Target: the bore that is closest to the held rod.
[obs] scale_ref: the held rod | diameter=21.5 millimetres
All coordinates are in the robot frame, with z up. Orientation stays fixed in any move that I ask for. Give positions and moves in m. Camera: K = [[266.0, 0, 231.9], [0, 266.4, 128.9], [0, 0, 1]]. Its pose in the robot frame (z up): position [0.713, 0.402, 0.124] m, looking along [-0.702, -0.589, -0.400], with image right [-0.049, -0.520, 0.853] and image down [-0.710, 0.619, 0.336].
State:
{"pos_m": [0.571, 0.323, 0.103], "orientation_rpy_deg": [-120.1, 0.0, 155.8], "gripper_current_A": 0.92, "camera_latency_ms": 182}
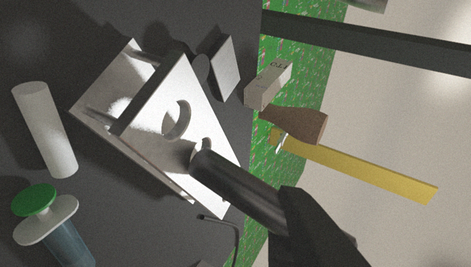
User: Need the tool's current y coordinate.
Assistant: 0.323
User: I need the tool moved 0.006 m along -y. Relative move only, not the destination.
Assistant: [0.000, -0.006, 0.000]
